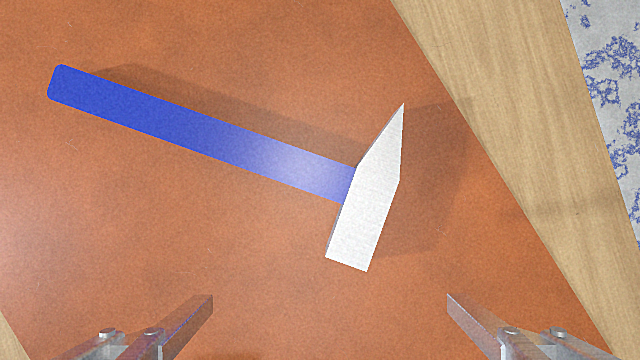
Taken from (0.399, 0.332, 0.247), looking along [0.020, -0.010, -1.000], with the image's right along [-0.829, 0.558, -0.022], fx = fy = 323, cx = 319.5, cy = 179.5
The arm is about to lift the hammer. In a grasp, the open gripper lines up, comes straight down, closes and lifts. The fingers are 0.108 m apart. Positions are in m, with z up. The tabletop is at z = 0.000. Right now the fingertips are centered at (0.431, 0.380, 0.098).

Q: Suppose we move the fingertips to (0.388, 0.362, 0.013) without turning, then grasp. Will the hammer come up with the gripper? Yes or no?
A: Yes

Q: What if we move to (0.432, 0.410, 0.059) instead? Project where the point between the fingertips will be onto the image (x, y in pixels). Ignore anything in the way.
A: (355, 323)

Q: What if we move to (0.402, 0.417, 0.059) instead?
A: (404, 304)
